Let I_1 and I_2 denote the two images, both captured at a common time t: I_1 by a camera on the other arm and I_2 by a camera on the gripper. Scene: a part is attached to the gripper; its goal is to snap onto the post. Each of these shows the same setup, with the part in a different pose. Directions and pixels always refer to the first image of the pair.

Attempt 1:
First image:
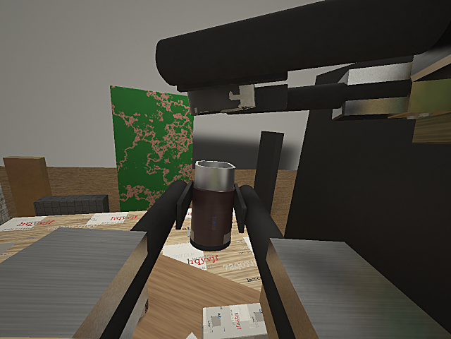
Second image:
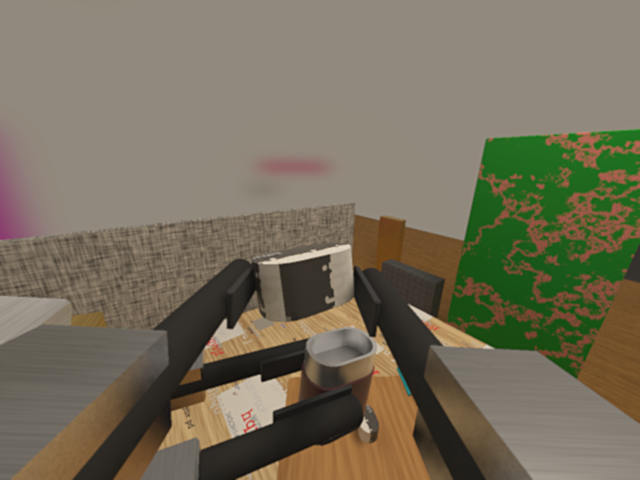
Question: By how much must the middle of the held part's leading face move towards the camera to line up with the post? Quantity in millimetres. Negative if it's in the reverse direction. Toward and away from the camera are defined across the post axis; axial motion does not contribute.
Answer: -22.6
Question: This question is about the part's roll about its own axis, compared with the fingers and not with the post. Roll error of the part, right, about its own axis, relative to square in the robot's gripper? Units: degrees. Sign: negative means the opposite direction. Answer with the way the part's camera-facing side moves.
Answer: 30
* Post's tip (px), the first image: [214, 164]
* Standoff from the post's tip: 28.6 mm

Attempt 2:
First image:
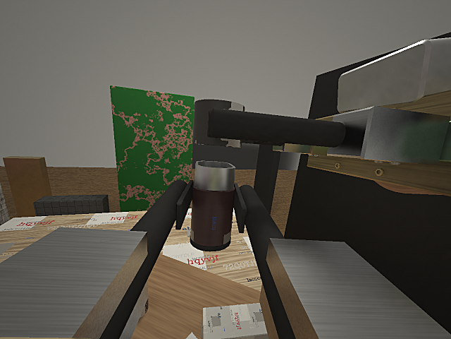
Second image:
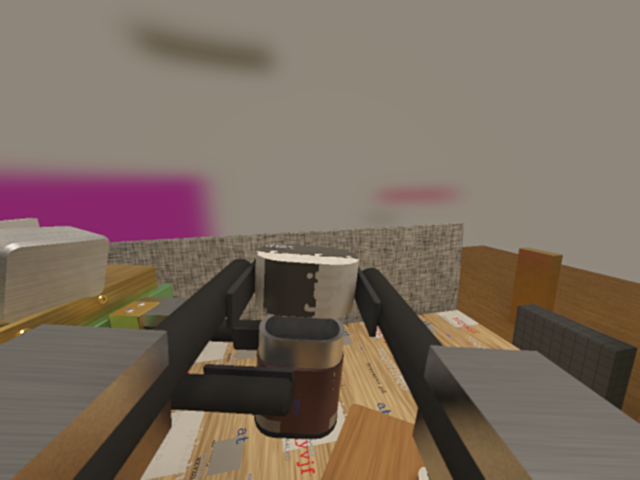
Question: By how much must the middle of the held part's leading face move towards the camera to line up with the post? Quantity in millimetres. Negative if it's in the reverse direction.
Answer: 0.0
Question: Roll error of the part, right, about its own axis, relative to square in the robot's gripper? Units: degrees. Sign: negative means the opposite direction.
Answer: 0
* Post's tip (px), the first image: [214, 164]
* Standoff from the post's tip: 11.9 mm

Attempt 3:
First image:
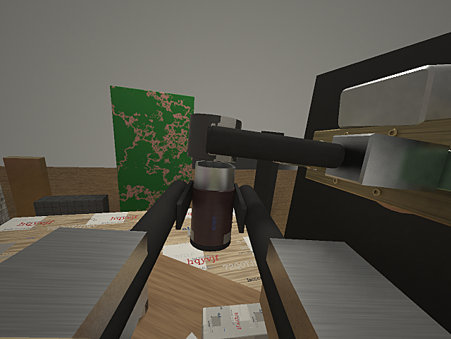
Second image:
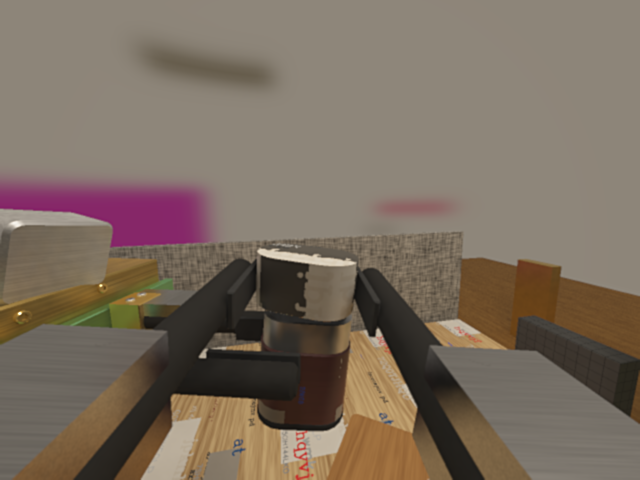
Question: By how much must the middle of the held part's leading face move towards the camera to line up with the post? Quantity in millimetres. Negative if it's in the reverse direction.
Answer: -2.2
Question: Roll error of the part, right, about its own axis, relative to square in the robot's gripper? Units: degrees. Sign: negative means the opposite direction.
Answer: -14
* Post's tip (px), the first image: [214, 164]
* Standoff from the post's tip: 4.2 mm
